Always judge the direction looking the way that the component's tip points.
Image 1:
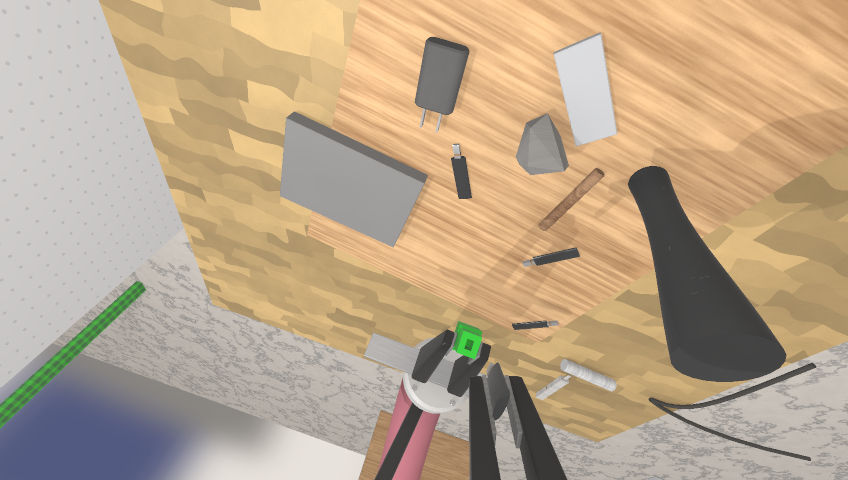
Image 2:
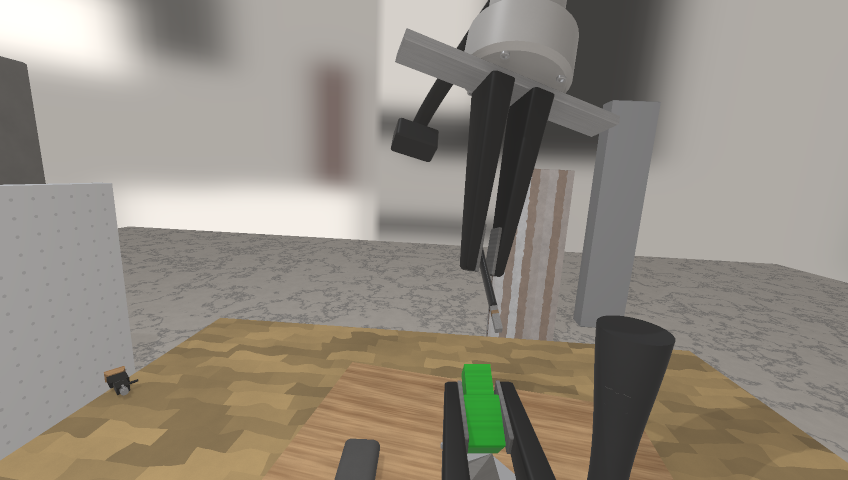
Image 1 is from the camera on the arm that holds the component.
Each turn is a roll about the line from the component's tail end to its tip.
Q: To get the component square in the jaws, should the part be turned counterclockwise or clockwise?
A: Counterclockwise
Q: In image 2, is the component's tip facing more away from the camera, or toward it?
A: Toward
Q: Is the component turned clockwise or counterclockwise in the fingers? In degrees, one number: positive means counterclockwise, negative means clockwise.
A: -28
